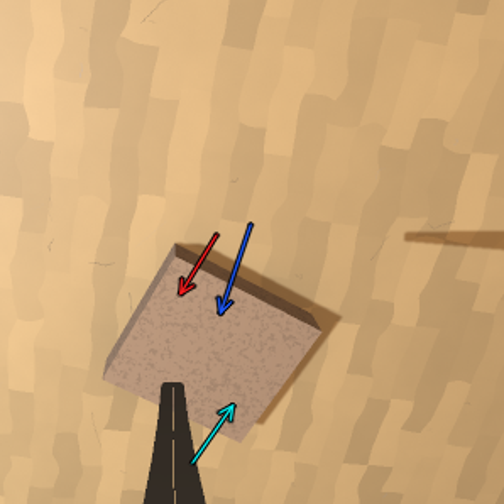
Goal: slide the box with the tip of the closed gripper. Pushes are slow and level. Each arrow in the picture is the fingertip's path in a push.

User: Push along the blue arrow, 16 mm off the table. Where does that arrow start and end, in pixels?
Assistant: From (250, 224) to (220, 312)

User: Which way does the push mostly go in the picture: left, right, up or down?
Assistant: down

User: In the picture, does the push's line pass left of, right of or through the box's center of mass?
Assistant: Through it

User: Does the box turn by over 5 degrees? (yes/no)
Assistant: no
